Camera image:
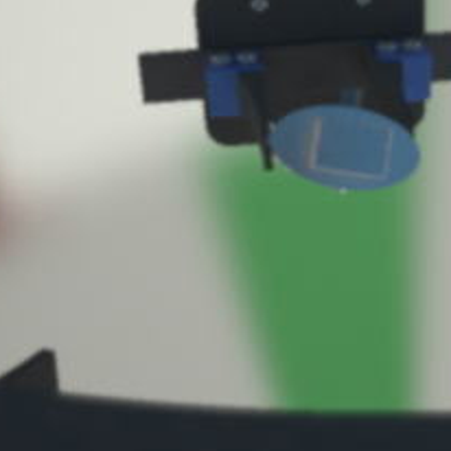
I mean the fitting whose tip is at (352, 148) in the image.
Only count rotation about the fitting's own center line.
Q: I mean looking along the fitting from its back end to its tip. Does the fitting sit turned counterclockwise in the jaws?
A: yes
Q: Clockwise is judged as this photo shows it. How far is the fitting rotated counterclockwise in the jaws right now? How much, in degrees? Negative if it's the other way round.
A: -14
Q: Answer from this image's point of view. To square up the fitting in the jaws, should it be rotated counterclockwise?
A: yes
